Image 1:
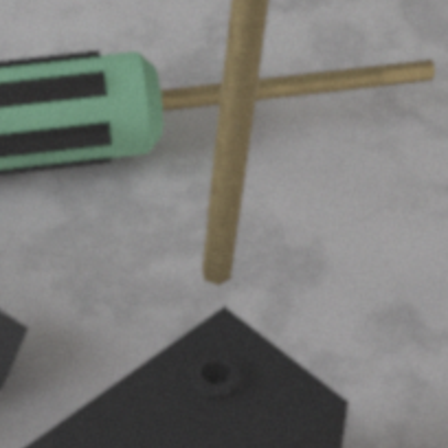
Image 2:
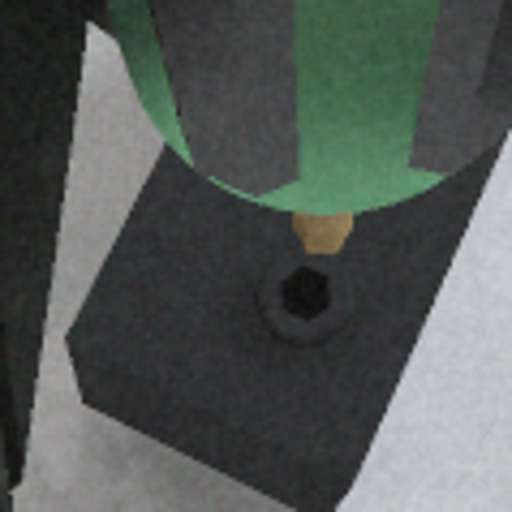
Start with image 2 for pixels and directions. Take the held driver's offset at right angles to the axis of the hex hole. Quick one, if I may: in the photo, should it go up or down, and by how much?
Down, 1 mm
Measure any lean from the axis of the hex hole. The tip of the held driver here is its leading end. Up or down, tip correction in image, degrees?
Down 2°
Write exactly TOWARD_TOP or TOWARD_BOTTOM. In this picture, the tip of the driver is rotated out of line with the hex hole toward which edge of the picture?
TOWARD_TOP
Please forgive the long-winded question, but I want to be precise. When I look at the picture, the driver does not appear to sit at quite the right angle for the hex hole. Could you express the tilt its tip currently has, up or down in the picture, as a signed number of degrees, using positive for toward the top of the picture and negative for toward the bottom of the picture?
+2°
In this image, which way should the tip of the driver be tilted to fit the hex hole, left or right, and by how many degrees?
Left, 3 degrees
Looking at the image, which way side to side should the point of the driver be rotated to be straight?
Left
